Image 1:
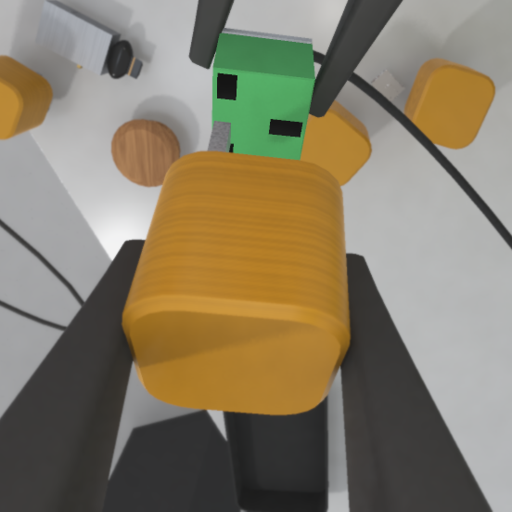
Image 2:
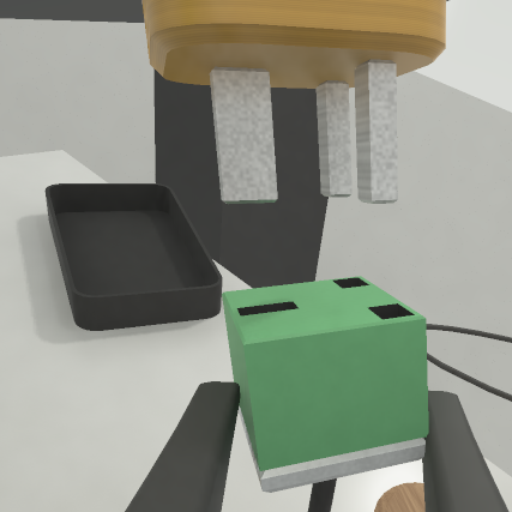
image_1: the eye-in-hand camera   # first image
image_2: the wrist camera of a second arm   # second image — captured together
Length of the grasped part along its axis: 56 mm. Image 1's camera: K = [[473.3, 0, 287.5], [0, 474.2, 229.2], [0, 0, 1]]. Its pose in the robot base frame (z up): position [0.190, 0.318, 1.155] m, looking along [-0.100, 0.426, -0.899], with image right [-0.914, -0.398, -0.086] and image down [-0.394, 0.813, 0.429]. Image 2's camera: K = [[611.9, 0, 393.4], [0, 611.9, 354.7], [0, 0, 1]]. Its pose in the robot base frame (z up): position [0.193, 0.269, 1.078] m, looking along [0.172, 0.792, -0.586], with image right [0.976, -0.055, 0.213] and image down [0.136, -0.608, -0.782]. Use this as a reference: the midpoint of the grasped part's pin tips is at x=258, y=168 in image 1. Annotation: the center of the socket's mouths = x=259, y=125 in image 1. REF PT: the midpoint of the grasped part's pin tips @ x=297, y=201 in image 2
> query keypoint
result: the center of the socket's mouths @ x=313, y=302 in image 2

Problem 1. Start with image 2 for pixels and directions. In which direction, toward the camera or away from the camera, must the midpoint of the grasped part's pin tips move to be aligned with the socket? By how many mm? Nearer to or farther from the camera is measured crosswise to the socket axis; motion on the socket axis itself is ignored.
2.1 mm toward
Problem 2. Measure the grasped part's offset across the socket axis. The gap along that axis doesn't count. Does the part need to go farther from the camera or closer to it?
Closer to the camera, by 2.1 mm.
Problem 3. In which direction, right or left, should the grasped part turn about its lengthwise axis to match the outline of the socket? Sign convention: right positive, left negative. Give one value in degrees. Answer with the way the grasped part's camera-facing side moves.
-1
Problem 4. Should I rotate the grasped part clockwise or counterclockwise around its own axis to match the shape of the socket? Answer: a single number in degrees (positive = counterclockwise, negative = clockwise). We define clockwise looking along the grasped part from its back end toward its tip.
-1
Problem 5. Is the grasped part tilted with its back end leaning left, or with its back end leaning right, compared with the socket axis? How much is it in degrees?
2 deg right
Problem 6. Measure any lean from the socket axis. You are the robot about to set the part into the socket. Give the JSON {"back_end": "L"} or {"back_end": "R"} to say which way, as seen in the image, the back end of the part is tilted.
{"back_end": "R"}
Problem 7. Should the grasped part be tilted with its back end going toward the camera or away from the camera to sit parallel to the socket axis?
toward
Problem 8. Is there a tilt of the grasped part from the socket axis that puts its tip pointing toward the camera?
yes
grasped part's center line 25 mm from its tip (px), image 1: x=250, y=241
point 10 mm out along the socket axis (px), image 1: x=257, y=147
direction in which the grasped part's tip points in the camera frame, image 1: [0.04, -0.75, 0.66]
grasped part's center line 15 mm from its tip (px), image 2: x=291, y=99
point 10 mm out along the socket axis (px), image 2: x=308, y=241
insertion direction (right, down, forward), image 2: [0.04, 0.94, 0.34]
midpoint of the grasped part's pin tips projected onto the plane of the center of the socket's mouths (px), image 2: x=306, y=299
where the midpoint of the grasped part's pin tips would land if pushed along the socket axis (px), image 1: x=260, y=132
